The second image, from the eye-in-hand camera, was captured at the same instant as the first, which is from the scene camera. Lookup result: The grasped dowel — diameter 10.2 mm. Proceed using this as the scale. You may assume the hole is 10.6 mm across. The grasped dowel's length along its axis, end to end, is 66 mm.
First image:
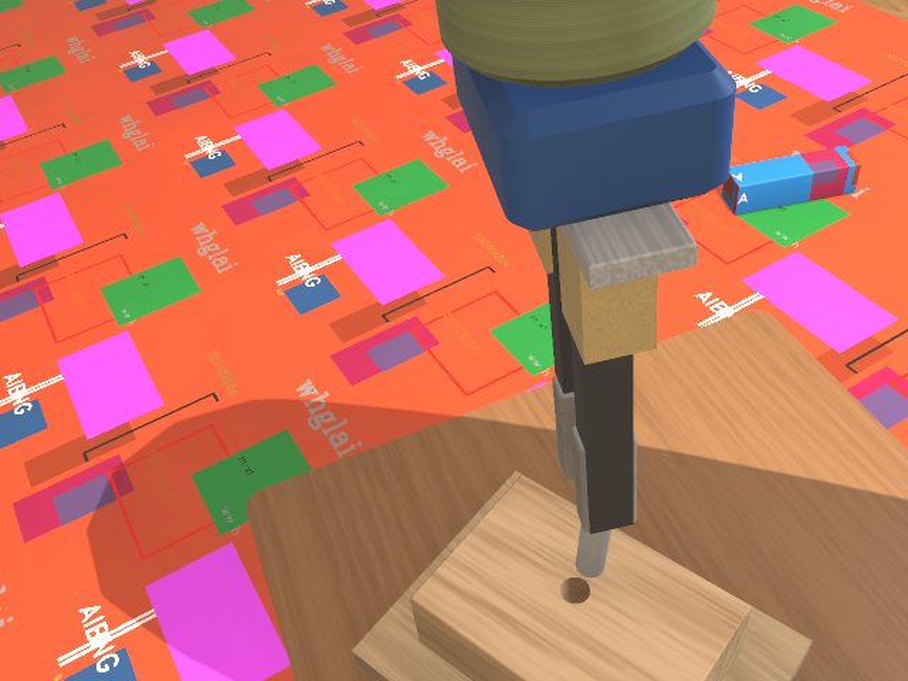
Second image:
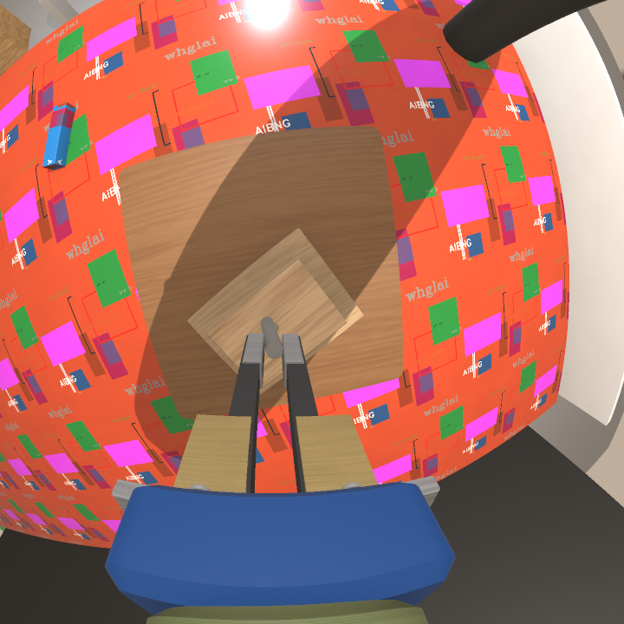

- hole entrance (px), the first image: x=575, y=590
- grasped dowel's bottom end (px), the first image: x=590, y=564
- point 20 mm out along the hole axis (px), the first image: x=574, y=559
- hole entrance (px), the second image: x=272, y=328
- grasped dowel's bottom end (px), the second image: x=267, y=323
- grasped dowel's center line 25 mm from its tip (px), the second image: x=269, y=331
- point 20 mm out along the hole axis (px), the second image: x=272, y=336
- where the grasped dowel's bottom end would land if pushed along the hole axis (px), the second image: x=267, y=320
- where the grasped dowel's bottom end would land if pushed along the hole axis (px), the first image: x=589, y=575
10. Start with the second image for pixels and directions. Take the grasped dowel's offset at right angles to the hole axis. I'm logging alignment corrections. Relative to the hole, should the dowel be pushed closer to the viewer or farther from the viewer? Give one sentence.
It should be pushed farther from the viewer.
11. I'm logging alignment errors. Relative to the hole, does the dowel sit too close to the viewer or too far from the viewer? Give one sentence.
It sits too close to the viewer.
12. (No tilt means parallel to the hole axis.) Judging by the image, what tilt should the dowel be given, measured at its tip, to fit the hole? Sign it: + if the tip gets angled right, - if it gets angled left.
4°
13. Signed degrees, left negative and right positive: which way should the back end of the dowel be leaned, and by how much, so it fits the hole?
-4°
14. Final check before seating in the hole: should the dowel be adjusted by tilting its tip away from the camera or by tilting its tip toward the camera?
It should be adjusted by tilting its tip 3° toward the camera.
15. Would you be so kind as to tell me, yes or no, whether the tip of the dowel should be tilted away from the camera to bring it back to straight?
No
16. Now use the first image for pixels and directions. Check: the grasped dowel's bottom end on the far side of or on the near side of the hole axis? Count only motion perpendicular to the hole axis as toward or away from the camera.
far side
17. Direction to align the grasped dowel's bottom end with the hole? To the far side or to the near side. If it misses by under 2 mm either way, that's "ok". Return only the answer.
near side
